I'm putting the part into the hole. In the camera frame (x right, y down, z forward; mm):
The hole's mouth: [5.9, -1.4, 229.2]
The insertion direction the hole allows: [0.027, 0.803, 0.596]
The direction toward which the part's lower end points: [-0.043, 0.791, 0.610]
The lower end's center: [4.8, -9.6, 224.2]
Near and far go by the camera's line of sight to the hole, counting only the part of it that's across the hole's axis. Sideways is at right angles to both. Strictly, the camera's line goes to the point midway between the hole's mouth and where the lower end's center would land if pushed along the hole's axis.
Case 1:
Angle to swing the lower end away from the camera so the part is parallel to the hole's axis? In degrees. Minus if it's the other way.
-1
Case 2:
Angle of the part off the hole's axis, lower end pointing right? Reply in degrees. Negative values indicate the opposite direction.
-4
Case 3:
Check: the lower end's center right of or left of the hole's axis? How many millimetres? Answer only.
left, 0.9 mm
